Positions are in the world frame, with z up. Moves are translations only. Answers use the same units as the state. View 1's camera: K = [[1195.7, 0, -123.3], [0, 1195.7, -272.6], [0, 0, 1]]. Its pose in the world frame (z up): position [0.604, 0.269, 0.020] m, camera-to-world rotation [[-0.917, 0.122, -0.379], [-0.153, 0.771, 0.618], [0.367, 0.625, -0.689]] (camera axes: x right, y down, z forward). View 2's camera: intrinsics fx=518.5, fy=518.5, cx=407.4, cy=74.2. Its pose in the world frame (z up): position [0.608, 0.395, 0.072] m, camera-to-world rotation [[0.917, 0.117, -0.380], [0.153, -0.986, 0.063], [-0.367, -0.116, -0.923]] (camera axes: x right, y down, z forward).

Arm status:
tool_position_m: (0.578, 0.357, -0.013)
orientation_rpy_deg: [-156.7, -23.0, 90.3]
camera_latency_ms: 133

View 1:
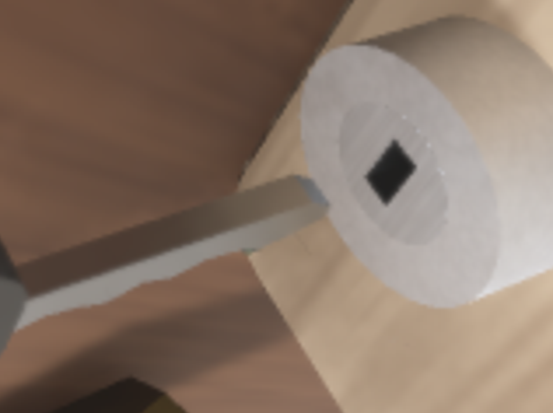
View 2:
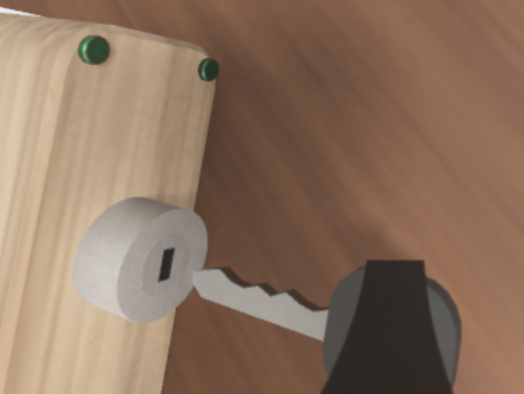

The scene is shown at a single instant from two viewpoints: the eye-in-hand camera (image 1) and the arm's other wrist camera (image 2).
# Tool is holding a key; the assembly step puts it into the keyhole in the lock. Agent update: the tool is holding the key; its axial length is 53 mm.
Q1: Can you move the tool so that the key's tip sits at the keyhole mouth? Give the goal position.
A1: (0.570, 0.357, -0.013)

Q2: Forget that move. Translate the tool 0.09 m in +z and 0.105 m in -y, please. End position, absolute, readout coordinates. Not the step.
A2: (0.578, 0.252, 0.077)
